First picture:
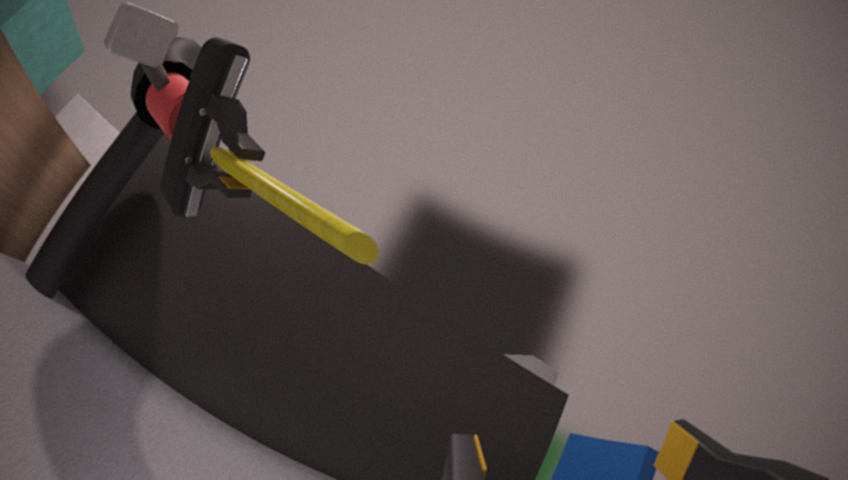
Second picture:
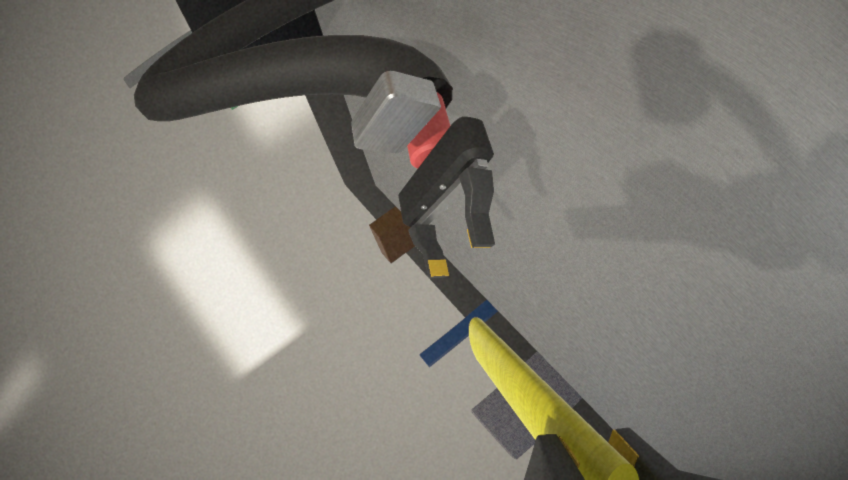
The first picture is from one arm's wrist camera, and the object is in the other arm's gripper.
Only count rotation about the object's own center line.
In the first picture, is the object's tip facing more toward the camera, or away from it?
toward
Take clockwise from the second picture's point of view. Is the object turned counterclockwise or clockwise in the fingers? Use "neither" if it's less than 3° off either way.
counterclockwise
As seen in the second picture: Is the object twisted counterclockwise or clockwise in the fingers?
counterclockwise
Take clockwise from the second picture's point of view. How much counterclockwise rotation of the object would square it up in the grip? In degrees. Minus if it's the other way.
-25
